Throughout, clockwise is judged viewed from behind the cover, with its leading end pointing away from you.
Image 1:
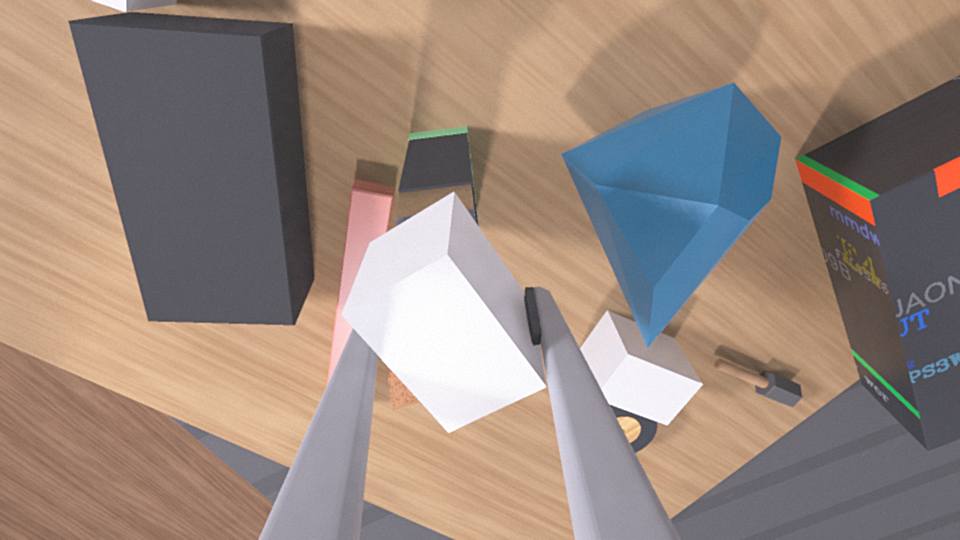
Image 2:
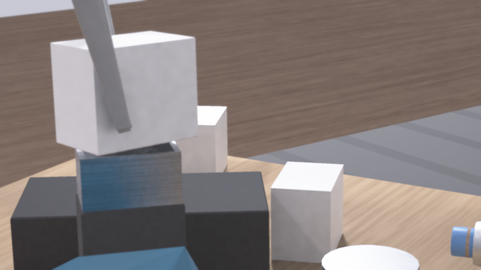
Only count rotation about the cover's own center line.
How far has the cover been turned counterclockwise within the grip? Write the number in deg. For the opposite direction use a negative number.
32
